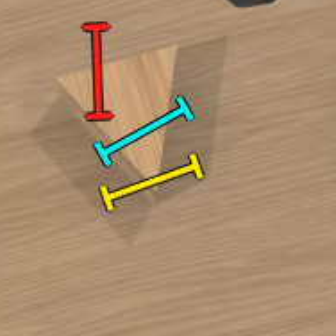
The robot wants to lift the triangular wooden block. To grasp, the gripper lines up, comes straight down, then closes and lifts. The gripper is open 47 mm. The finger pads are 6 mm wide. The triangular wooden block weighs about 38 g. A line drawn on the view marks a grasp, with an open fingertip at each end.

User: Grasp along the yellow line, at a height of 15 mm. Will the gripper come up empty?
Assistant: No
